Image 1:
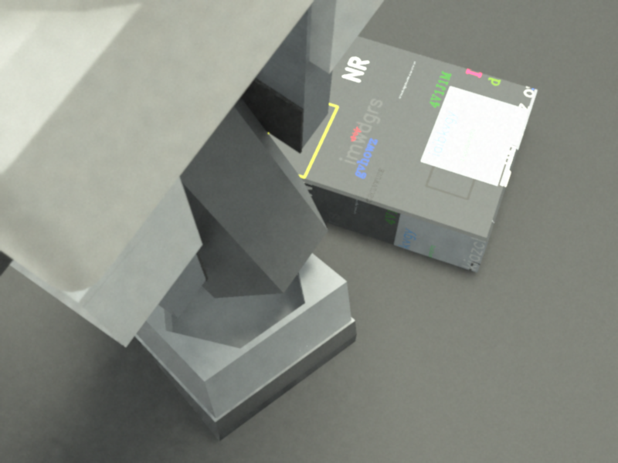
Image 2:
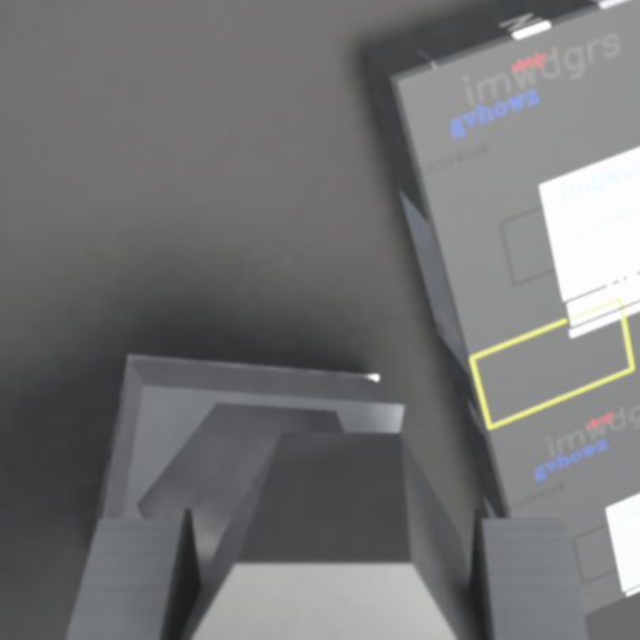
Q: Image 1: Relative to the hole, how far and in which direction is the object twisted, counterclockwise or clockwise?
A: It's twisted 10° counterclockwise.
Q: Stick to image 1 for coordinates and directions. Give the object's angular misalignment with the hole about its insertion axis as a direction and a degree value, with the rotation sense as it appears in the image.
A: anticlockwise 10 deg
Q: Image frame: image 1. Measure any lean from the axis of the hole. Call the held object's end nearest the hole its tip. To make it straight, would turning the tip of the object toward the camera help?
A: Yes
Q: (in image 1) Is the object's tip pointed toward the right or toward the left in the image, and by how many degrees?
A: Toward the right, 19°
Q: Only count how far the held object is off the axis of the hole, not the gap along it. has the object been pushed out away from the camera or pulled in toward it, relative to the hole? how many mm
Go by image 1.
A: pushed out away from the camera, 4.5 mm
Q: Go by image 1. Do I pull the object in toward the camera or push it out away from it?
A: Pull it in toward the camera, 4.5 mm.
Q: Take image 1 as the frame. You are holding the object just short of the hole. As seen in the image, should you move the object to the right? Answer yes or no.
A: No
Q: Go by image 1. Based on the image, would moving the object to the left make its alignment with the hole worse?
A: No
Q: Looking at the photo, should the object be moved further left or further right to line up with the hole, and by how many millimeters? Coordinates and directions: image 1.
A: Further left, 8.0 mm
